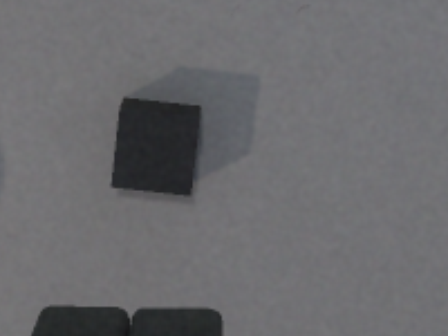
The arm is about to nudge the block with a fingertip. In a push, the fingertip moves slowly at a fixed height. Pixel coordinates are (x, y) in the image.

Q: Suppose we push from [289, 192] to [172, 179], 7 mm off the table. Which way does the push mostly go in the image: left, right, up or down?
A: left

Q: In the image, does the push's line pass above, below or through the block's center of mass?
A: Below it

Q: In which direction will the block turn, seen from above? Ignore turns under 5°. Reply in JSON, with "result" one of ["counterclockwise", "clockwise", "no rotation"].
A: {"result": "clockwise"}
